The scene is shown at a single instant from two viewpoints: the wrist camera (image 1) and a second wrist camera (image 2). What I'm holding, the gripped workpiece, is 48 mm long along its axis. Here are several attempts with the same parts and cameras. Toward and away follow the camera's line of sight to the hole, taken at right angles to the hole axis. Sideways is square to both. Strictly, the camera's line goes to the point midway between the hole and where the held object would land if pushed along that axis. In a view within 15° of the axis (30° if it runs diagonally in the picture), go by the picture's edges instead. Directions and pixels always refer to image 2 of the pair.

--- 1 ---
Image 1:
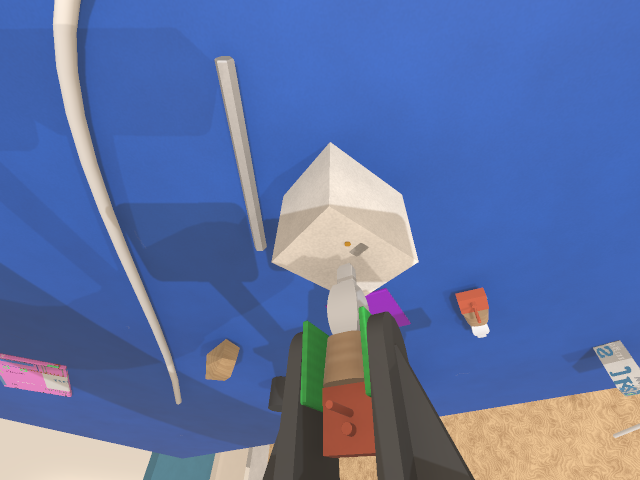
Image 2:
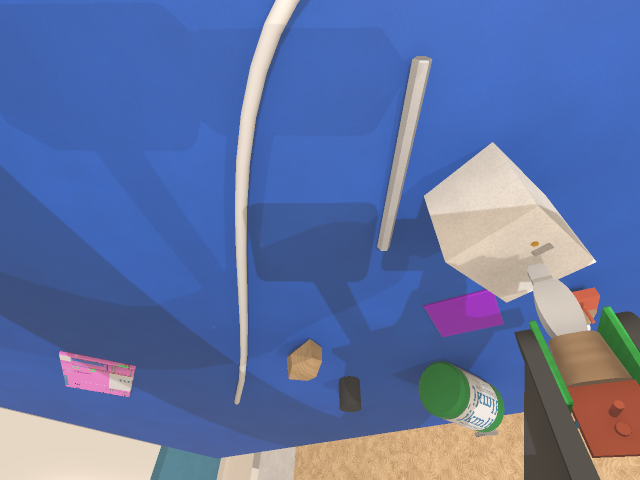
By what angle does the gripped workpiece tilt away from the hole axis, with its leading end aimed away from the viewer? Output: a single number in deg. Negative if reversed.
-5
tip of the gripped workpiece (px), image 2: (534, 266)
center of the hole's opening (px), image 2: (542, 250)
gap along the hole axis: 5.4 mm

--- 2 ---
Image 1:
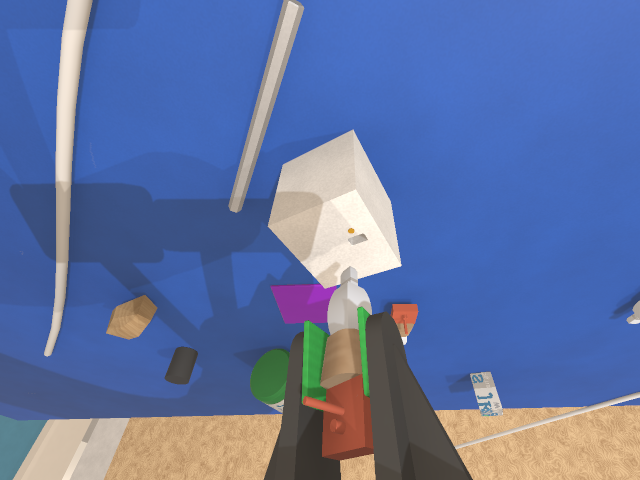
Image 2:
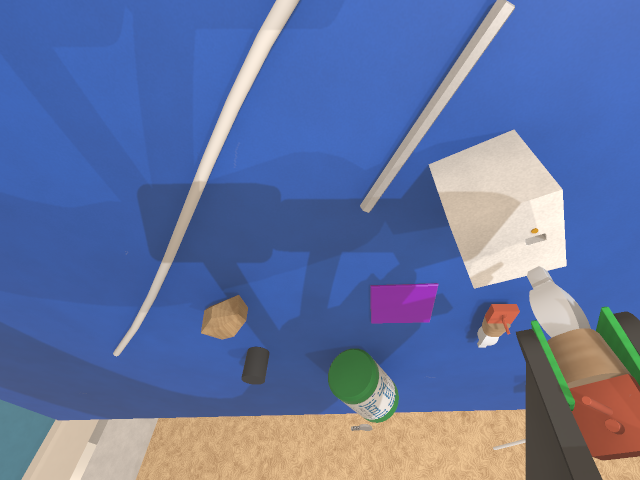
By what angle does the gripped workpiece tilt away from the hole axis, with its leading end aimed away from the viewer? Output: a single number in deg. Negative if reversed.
0
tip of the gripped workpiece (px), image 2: (535, 270)
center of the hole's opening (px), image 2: (535, 239)
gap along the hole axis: 10.0 mm

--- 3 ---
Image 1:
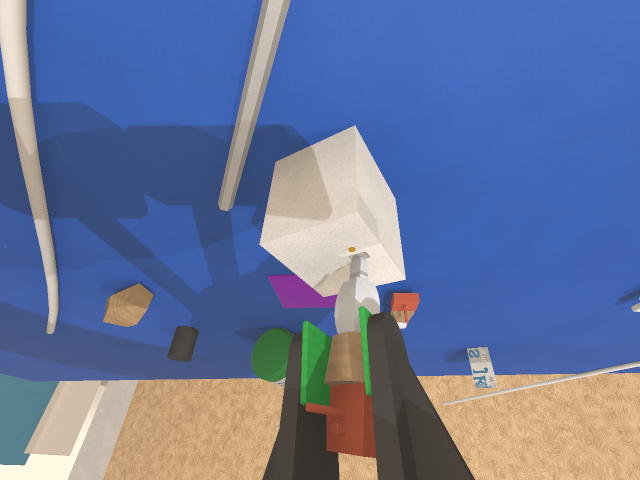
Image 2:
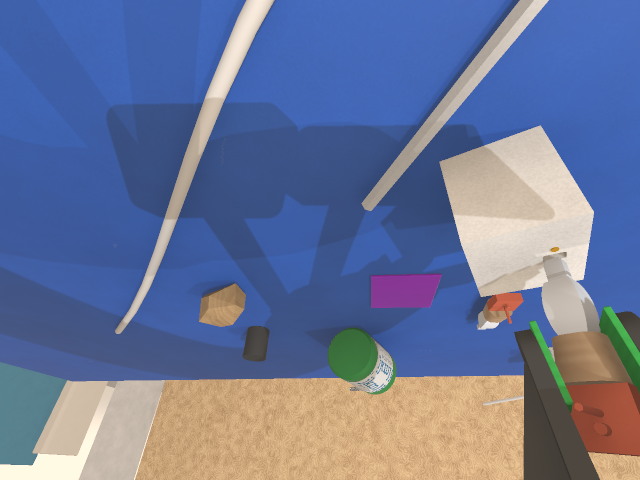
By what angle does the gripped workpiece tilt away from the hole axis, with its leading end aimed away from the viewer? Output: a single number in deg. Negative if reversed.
-1
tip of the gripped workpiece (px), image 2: (553, 260)
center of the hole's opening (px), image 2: (554, 257)
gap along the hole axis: 0.3 mm
